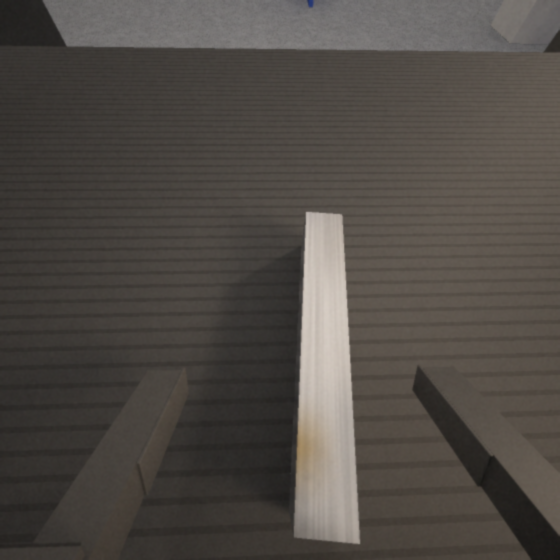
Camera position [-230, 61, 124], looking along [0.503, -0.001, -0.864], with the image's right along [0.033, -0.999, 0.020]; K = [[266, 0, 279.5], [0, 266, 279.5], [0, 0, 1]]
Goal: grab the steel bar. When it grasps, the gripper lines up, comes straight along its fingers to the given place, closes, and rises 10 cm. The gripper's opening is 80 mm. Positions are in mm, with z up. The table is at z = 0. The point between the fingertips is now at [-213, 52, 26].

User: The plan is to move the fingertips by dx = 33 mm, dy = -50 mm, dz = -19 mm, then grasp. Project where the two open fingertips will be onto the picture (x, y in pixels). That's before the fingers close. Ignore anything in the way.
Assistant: [318, 317] and [485, 316]

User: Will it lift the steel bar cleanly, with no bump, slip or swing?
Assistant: No

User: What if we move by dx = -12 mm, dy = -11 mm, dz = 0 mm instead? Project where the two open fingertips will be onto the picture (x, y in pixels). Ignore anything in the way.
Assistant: [212, 421] and [454, 416]
